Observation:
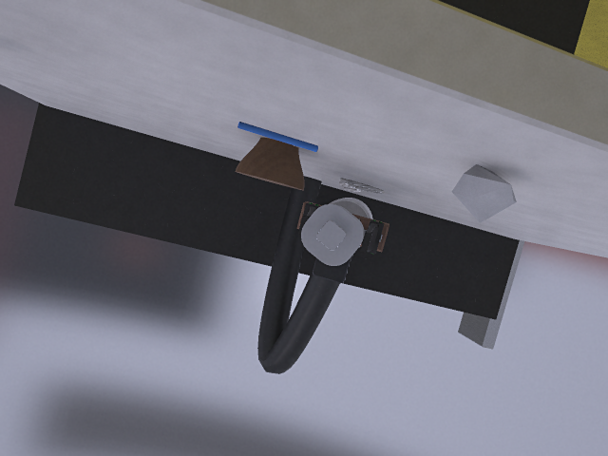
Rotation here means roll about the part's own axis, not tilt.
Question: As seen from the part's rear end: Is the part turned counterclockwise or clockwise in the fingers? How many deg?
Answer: 24 deg counterclockwise
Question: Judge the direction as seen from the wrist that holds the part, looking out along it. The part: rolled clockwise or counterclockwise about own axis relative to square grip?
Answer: Counterclockwise
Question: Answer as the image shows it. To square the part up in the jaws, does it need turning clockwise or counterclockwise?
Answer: Counterclockwise
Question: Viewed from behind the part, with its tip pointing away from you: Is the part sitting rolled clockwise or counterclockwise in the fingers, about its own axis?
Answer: Counterclockwise
